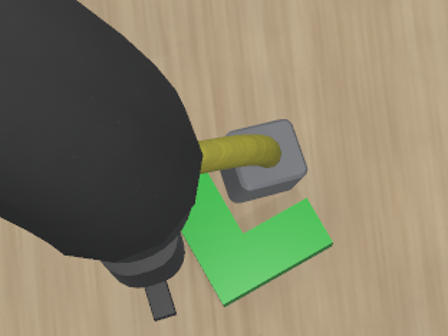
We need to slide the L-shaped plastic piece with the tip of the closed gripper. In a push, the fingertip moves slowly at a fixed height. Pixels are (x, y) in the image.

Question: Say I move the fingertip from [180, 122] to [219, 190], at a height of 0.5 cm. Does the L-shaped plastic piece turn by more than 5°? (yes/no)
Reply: no
